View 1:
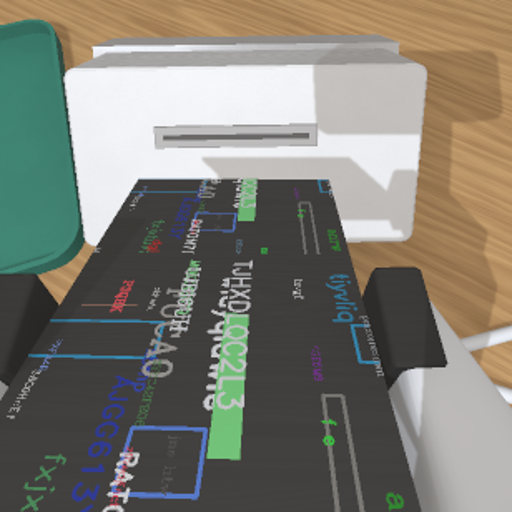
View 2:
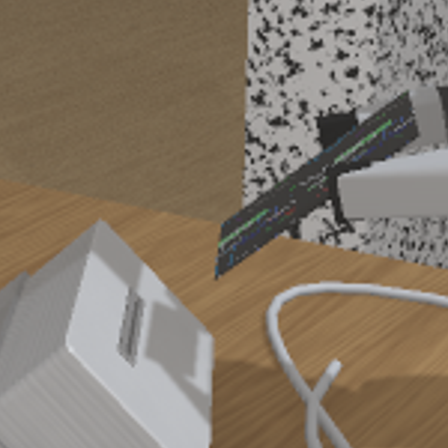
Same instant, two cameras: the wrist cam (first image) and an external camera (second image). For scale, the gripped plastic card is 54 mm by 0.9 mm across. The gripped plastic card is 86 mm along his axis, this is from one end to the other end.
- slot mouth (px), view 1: (236, 136)
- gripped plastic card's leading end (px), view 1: (233, 180)
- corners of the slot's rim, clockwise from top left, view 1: (163, 135), (308, 133), (308, 138), (163, 140)
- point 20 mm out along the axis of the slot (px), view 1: (234, 155)
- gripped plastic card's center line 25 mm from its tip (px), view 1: (224, 227)
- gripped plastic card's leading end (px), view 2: (218, 250)
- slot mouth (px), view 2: (133, 324)
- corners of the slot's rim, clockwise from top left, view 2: (136, 295), (139, 298), (130, 355), (126, 351)
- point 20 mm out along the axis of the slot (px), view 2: (172, 292)
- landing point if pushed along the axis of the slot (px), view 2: (130, 320)
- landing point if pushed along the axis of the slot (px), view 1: (236, 132)
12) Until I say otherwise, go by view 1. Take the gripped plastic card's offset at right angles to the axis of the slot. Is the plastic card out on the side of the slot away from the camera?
No
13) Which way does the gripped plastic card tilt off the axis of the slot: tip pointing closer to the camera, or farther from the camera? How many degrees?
2 degrees closer
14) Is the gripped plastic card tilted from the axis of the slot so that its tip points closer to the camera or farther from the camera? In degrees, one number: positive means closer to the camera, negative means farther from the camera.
2
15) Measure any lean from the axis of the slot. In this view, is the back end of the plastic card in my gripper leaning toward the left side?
Yes
